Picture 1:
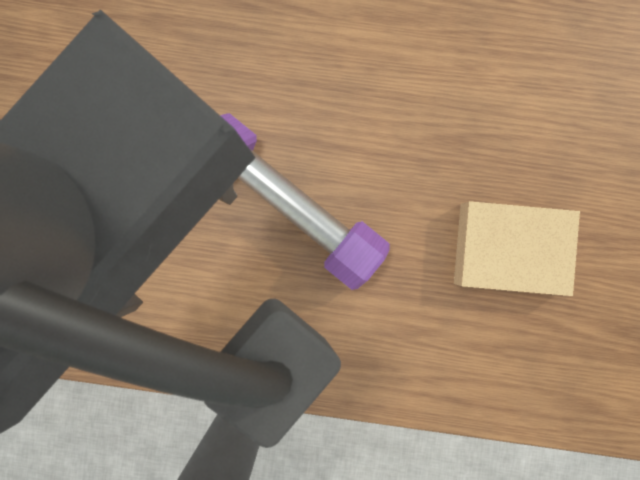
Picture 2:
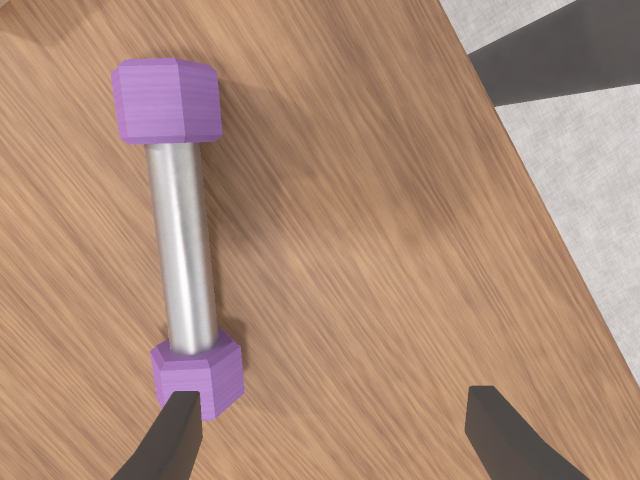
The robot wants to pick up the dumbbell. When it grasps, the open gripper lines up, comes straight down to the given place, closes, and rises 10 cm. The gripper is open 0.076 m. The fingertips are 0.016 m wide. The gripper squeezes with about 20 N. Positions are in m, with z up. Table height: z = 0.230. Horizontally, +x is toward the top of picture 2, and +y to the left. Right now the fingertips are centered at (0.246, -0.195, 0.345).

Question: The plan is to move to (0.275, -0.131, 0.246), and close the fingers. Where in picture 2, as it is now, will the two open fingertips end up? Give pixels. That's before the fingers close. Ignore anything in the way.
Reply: (108, 238) and (266, 238)

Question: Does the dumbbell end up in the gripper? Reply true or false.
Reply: true
